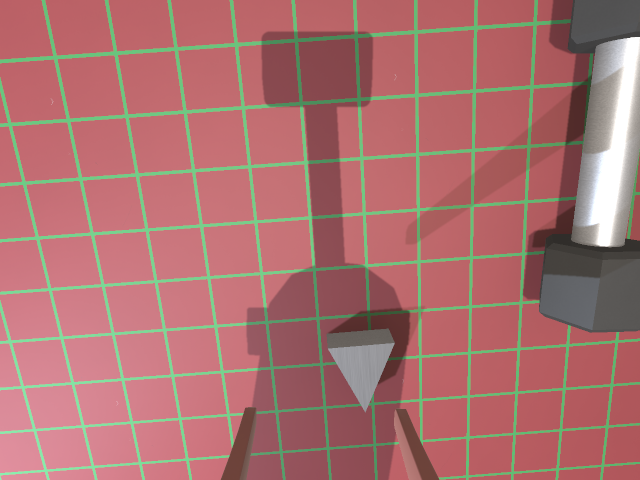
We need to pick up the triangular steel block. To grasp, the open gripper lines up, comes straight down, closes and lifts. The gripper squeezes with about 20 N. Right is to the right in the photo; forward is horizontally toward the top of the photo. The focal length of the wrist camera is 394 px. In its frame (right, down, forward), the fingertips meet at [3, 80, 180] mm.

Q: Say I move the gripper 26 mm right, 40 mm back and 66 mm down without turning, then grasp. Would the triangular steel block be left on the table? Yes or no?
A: No

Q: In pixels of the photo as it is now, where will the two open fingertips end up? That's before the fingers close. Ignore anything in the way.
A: [313, 400] and [410, 401]
